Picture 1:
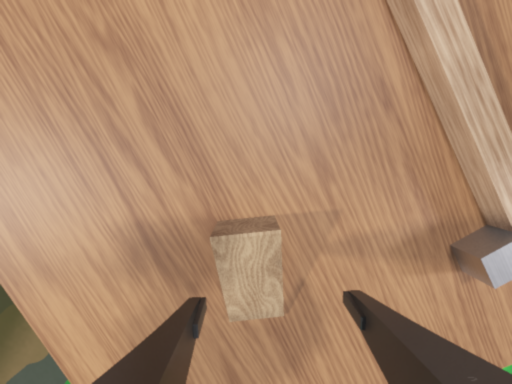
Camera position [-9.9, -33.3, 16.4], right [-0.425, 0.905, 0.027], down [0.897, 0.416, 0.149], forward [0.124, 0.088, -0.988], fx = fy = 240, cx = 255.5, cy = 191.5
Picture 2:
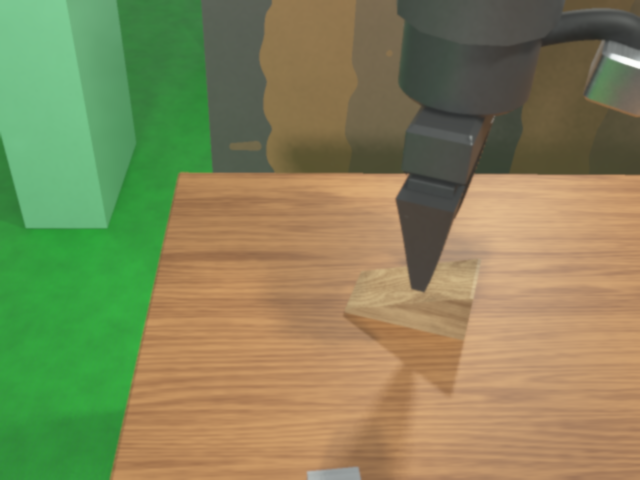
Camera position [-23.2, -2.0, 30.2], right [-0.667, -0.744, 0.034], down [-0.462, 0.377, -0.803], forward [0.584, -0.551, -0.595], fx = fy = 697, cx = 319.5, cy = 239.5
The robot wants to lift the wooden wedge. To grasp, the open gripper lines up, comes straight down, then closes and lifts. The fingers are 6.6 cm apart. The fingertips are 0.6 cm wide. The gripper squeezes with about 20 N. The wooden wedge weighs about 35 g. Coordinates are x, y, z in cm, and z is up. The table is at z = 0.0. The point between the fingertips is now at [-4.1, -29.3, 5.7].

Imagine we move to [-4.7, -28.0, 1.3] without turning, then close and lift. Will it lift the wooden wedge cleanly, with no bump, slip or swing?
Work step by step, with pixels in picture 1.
Open fingertips: [239, 262] and [337, 258]
Their height above the table: 1.3 cm
Way in: a finger hits the wooden wedge at [235, 267].
Answer: No.
